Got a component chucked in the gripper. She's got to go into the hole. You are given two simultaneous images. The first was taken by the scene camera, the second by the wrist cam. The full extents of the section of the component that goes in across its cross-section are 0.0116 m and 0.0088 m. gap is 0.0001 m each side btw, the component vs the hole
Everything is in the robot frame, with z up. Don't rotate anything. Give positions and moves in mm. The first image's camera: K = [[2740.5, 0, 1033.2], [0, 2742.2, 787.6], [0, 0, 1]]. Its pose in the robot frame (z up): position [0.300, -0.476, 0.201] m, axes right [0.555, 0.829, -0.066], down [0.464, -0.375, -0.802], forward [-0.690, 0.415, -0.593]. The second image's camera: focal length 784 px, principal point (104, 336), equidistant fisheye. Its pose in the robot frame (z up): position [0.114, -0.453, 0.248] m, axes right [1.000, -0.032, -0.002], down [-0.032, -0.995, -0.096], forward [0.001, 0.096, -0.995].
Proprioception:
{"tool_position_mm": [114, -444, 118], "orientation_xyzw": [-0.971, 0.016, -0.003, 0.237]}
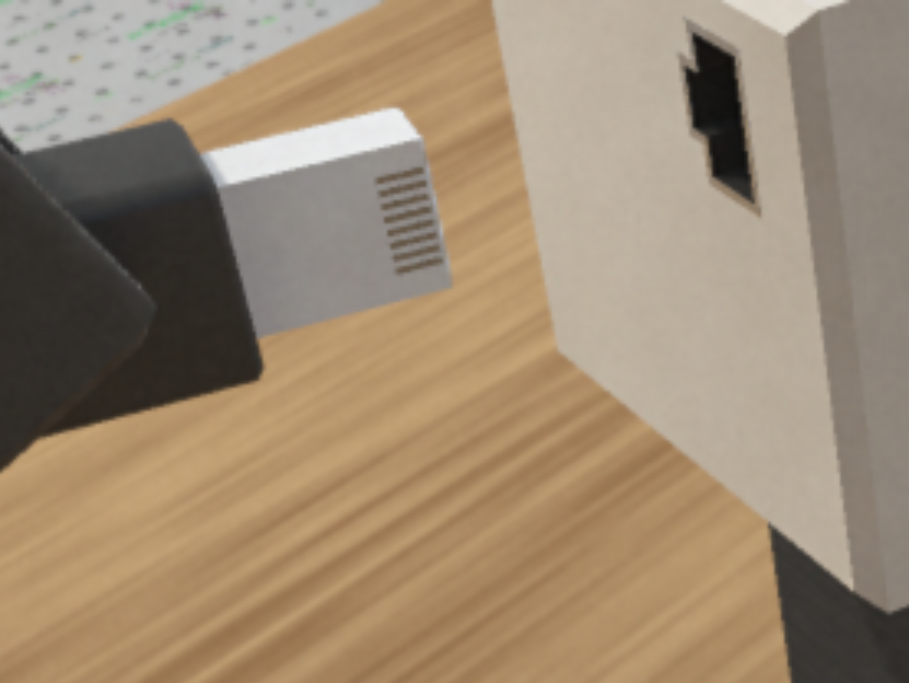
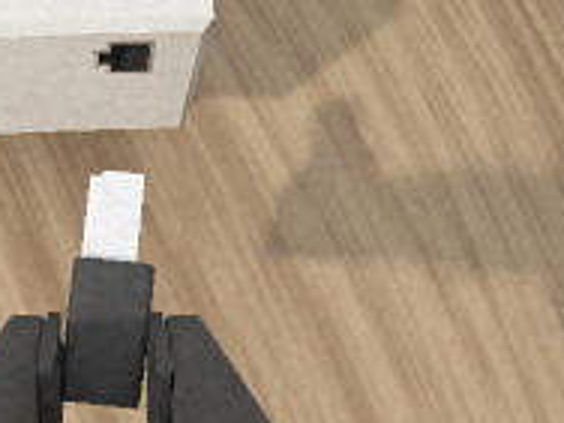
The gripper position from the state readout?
[114, -444, 118]

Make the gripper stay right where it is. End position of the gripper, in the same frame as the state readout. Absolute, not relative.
[114, -444, 118]

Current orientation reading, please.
[-0.971, 0.016, -0.003, 0.237]
